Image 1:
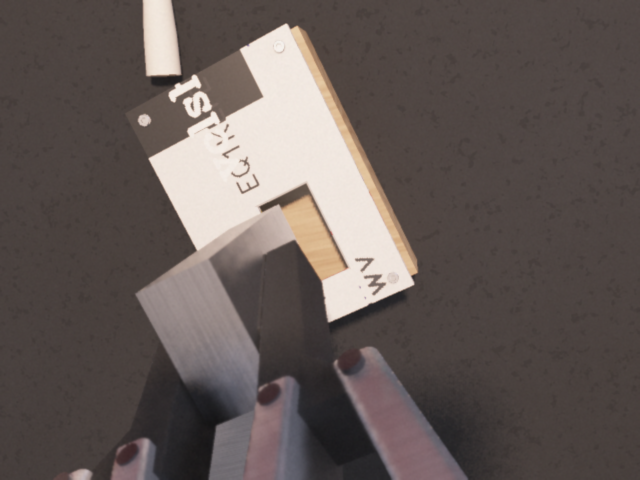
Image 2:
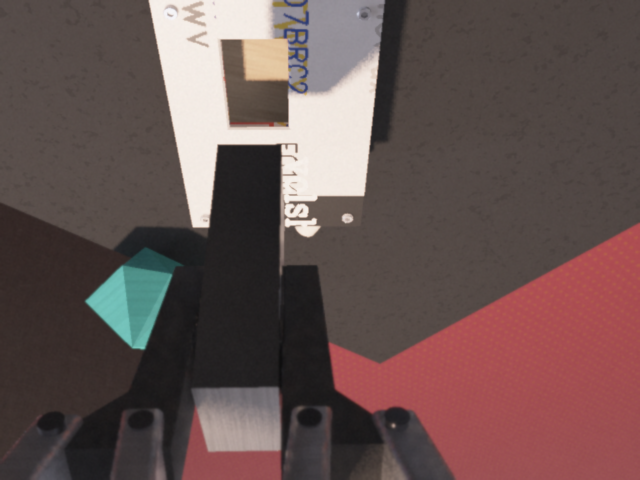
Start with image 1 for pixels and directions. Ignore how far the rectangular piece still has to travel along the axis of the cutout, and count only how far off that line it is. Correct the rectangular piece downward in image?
Yes
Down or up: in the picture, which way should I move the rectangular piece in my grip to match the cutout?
down
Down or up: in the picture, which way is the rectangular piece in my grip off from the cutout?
up
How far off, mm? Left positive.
1 mm
